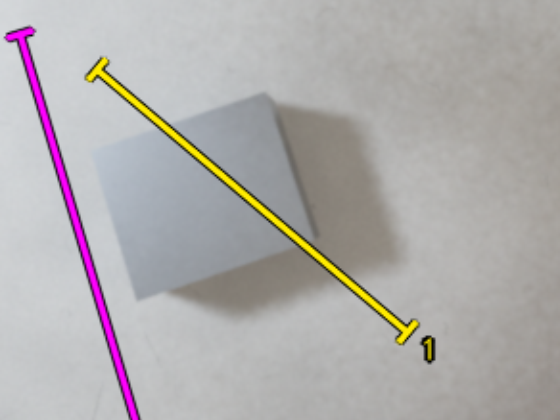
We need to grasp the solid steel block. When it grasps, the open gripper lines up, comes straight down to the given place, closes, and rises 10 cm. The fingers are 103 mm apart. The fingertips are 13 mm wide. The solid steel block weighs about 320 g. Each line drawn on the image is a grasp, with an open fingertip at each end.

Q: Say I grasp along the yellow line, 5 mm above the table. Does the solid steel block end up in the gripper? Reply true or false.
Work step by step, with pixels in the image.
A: Open fingertips: (97, 69) and (407, 332)
Way in: clear.
The fingers overlap it by 21 mm from their tips.
Width at the pads: 47 mm
Once gripped, the pads press on it about 10° from head-on.
Weight: about 320 g
Center of mass: (210, 195), 6 mm horizontally from the middle of where it's gripped
The pads can hold that.
Answer: true
